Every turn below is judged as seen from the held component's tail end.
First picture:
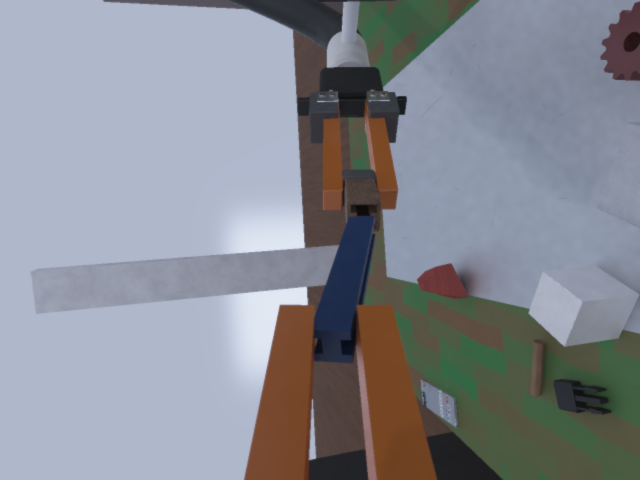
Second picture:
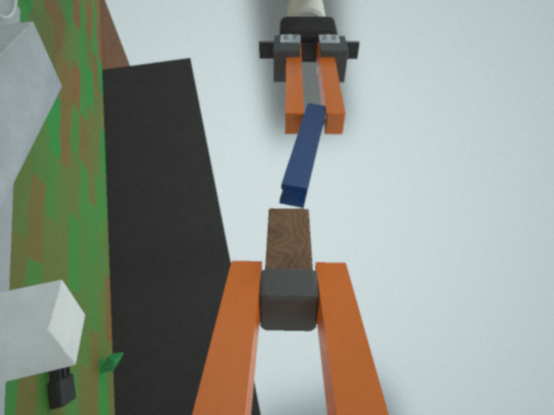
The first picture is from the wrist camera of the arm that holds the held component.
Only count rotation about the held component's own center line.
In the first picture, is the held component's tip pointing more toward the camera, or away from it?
away

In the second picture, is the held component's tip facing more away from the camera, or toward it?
toward

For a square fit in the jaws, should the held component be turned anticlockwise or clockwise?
clockwise

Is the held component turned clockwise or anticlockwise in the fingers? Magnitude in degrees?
anticlockwise, 5°
